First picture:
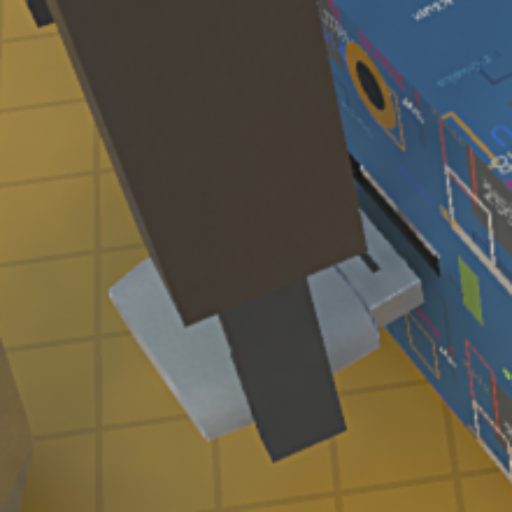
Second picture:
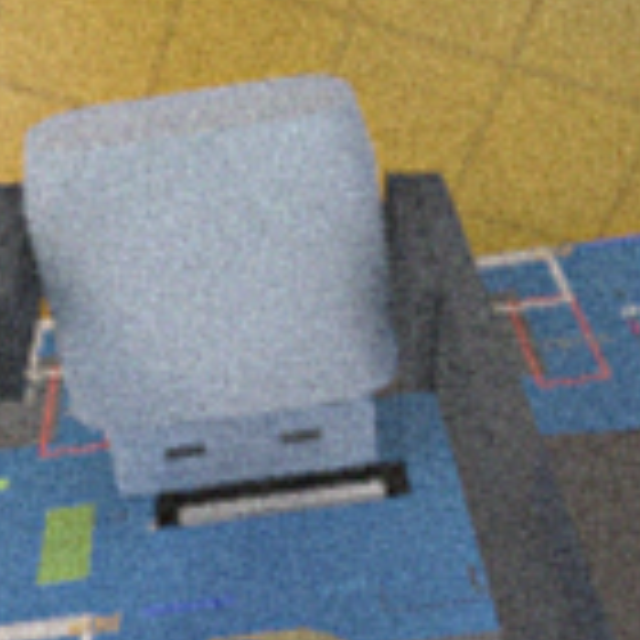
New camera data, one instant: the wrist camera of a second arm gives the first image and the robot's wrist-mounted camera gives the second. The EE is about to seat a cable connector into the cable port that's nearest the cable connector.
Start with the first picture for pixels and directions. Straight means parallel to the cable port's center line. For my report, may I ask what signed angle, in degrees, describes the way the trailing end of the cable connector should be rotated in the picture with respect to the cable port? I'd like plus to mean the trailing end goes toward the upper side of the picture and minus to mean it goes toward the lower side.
+1.5°
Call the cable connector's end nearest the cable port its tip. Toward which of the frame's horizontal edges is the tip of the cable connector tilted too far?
Toward the top edge
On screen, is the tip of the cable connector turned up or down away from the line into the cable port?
up
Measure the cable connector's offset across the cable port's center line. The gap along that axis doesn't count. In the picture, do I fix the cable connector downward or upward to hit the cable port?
Fix it upward in the picture.
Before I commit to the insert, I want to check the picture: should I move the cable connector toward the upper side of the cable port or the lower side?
Move it toward the upper side in the picture.
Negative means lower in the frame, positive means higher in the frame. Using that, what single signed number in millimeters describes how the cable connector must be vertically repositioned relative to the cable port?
+1.9 mm
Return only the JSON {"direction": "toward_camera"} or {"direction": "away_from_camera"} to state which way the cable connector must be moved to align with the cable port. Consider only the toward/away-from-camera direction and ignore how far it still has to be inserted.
{"direction": "away_from_camera"}
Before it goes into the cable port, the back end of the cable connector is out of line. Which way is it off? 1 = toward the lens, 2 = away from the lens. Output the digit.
2
